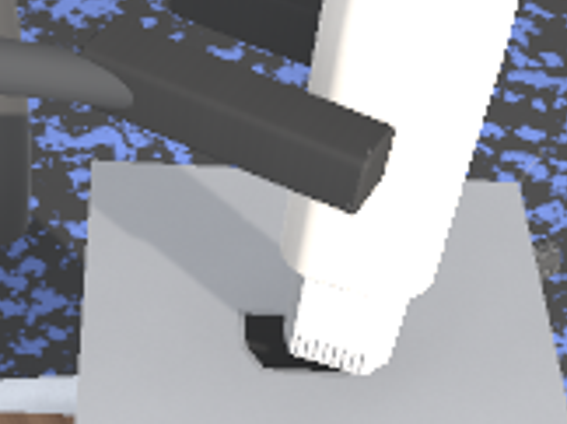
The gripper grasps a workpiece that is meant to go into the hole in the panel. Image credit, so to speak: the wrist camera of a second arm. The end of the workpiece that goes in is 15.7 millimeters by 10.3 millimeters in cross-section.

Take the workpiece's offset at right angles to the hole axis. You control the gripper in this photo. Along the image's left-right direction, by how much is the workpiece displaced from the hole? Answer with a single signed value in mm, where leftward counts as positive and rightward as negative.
-4.8 mm
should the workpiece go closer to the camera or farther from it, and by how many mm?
closer to the camera, 1.3 mm
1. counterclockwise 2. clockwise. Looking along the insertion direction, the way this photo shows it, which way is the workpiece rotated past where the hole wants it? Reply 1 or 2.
2
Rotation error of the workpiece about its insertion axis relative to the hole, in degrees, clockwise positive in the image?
+20
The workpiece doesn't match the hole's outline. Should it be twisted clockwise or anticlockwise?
anticlockwise
